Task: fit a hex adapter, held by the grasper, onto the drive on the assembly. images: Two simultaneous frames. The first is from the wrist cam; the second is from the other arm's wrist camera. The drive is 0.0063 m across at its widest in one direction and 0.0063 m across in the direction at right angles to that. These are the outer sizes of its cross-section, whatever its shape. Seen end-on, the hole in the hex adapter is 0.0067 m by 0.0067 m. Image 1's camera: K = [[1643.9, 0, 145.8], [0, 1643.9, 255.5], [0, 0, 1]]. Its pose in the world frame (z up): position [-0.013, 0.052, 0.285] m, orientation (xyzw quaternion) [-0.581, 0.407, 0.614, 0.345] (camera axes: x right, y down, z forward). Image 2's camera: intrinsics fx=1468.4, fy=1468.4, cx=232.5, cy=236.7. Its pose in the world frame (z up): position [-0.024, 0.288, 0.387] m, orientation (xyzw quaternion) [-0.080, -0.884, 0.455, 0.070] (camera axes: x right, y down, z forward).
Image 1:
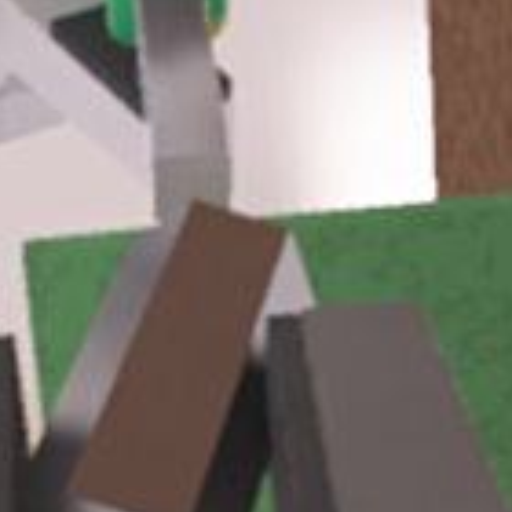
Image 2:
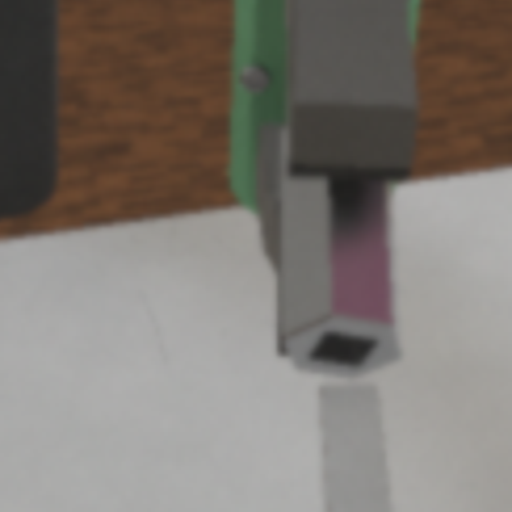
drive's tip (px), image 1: (192, 187)
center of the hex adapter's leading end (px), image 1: (223, 275)
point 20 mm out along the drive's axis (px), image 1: (212, 348)
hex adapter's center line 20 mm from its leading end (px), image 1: (152, 458)
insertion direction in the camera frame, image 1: [-0.05, -0.61, 0.79]
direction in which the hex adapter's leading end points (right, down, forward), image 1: [0.27, -0.60, 0.75]
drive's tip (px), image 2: (347, 406)
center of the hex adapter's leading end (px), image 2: (342, 349)
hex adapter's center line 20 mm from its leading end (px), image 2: (337, 210)
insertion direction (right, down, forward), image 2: [0.00, 0.59, -0.81]
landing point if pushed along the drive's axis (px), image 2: (349, 416)
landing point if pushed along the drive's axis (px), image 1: (211, 189)
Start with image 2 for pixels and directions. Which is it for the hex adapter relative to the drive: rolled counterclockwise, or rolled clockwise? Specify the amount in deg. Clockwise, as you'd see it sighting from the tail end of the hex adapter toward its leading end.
counterclockwise, 17°
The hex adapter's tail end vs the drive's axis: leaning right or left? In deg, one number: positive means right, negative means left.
3
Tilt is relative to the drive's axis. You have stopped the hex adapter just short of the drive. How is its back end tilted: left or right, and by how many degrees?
Right, 3°
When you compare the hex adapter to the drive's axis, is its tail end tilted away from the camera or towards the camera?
towards
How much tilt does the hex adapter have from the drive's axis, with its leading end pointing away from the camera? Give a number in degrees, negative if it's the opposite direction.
18
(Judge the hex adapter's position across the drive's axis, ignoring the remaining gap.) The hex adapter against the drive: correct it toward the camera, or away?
toward the camera
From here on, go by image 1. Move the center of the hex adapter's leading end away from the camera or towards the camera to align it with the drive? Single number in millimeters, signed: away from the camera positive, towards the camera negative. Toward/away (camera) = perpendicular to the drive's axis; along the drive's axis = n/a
-0.4
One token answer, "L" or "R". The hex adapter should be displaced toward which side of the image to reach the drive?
L
